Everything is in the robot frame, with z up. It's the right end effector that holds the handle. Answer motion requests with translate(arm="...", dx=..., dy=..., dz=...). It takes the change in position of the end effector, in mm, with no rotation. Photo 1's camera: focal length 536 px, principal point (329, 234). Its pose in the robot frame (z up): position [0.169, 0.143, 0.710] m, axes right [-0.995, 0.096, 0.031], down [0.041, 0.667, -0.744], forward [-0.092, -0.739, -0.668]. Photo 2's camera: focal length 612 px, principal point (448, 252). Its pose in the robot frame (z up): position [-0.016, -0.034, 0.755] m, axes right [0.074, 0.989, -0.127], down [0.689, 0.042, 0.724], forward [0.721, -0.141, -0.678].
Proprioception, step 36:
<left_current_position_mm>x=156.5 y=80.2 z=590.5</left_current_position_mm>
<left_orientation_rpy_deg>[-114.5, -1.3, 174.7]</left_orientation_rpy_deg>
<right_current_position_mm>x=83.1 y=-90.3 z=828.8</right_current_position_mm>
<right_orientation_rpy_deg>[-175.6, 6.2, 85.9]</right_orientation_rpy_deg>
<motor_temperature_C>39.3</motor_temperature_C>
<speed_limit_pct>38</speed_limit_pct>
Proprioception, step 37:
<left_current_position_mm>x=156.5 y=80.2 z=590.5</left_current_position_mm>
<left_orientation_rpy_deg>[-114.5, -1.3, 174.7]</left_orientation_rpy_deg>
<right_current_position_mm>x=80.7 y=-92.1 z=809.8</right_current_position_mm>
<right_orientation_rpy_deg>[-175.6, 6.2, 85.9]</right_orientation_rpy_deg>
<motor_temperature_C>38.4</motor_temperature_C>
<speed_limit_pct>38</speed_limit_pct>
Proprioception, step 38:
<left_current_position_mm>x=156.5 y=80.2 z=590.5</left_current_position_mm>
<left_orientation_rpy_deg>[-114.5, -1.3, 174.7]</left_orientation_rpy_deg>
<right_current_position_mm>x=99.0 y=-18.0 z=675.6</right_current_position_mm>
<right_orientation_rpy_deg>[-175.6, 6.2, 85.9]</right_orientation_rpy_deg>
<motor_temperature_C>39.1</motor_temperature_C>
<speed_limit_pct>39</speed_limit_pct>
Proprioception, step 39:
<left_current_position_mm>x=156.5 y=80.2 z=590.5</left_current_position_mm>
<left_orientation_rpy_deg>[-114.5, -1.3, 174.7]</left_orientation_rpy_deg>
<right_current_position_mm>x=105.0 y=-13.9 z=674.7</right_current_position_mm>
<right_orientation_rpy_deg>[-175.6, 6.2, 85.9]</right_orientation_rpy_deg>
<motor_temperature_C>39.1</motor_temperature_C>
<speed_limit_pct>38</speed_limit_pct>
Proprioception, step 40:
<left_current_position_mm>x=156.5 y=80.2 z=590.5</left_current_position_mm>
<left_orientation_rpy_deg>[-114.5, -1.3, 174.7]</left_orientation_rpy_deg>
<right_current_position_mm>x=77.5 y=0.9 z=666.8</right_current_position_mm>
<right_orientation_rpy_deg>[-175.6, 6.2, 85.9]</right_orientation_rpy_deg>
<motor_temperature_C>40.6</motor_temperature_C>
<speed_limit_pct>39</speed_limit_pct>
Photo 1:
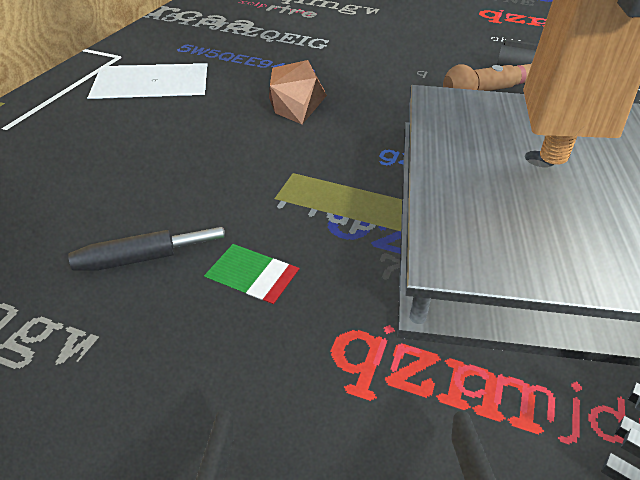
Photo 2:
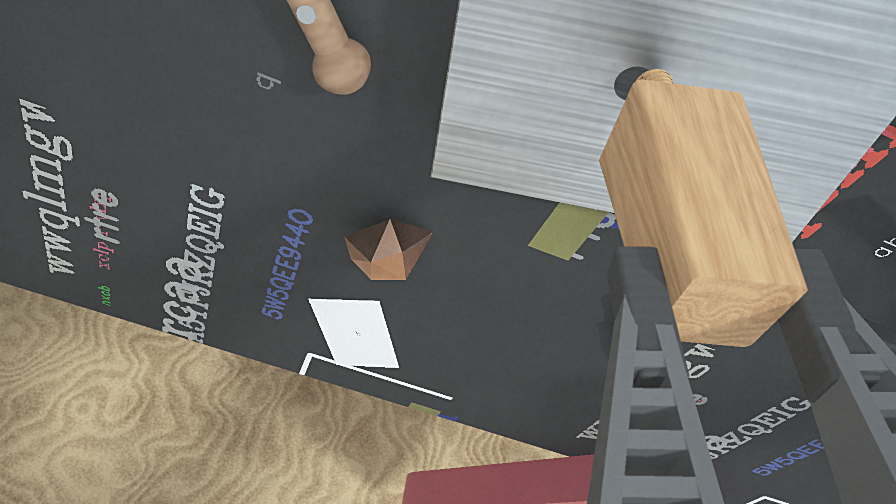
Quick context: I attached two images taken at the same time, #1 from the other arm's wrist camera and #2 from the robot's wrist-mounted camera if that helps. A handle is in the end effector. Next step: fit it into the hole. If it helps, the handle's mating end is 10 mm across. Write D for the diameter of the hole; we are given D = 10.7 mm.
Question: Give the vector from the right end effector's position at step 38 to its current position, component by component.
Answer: x=-21.5 y=18.9 z=-8.8
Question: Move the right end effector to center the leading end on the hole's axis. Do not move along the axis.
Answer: translate(arm="right", dx=2.4, dy=-4.0, dz=0.0)
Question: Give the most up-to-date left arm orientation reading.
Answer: [-114.5, -1.3, 174.7]
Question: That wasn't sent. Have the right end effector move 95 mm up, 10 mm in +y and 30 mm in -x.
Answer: translate(arm="right", dx=-30.0, dy=10.0, dz=95.0)
